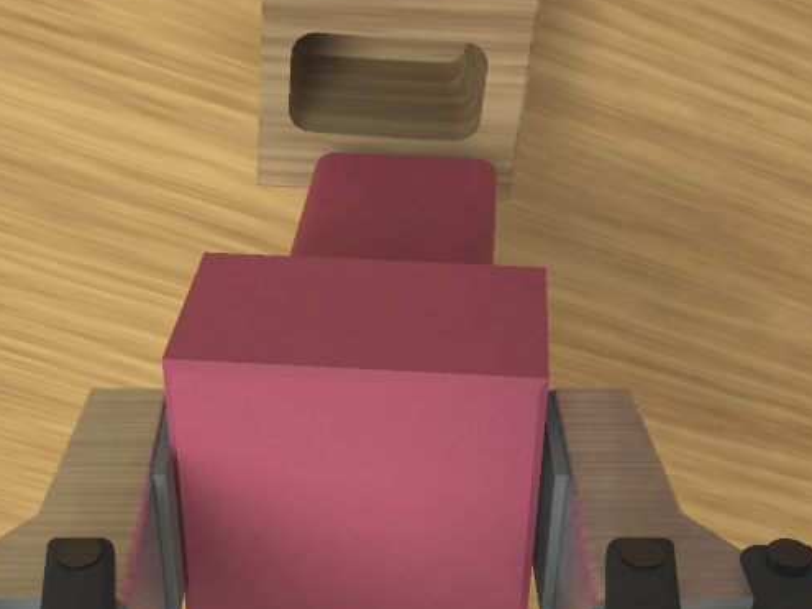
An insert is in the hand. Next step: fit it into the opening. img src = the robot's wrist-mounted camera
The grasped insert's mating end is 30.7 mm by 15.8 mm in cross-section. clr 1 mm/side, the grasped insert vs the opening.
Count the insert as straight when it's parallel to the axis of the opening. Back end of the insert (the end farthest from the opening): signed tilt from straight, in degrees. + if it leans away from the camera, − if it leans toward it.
-3.9°
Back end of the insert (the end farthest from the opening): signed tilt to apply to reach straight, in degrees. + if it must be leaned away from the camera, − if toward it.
3.9°
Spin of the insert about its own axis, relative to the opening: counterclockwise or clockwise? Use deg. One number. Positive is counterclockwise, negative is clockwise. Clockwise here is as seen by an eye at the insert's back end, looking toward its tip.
+4.3
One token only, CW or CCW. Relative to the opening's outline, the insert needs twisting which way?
CW
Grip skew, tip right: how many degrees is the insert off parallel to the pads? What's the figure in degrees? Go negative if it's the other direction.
+5.4
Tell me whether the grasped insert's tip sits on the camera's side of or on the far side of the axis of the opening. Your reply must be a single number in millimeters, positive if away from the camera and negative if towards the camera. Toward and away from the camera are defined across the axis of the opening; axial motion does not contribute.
+16.6
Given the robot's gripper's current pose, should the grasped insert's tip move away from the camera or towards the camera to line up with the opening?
towards
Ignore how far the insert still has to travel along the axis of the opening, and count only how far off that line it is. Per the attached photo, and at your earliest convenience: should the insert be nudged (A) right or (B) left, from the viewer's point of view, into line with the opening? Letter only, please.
B
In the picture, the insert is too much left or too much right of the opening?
Too much right
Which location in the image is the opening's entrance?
(387, 88)
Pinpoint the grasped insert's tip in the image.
(405, 198)
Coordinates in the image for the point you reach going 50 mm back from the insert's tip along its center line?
(380, 351)
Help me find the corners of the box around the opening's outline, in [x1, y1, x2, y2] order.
[287, 30, 491, 142]
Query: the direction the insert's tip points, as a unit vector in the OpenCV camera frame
[0.09, -0.57, 0.81]
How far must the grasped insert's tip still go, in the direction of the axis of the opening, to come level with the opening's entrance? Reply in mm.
8.2 mm
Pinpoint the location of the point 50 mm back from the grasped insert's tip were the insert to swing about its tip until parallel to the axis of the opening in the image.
(418, 370)
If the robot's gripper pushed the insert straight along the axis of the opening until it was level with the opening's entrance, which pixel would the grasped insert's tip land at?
(403, 175)
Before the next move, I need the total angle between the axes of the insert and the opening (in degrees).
7.0 degrees
